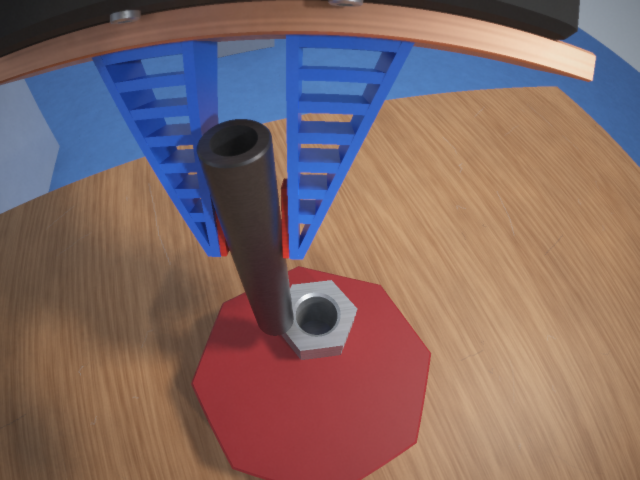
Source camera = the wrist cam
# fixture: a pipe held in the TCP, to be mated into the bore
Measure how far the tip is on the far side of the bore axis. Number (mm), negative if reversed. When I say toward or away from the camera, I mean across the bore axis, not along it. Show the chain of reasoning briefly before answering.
Tip at x=275, y=318, bore at x=316, y=314
Gap along the axis ≈ 6.2 mm
Pushed straight in, it lands at x=276, y=324
Its miss has a component of 6.8 px towards the camera
Scale that way ≈ 2.54 px/mm
Offset = 6.8 / 2.54 = 2.7 mm
So: -2.7
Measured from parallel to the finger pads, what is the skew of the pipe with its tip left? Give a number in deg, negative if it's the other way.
-1
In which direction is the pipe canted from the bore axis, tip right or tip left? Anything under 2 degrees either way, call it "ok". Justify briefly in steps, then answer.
Tip at x=275, y=318
50 mm back along its center line: x=254, y=234
If it were straight, that would be at x=255, y=234
The difference has a component of 1.4 px left
At about 4.44 px/mm, that's 1.4 / 4.44 = 0.3 mm
Its upper end leans asin(0.3 / 50) = 0° that way
So: ok
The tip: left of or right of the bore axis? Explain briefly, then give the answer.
Tip at x=275, y=318, bore at x=316, y=314
Gap along the axis ≈ 6.2 mm
Pushed straight in, it lands at x=276, y=324
Its miss has a component of 40.6 px left
Scale that way ≈ 2.75 px/mm
Offset = 40.6 / 2.75 = 14.8 mm
So: Left
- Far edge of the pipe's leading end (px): x=274, y=301
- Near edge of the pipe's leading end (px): x=276, y=335
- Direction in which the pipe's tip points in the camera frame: [-0.01, 0.56, 0.83]
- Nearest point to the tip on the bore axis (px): x=316, y=307
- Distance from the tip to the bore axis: 15.0 mm
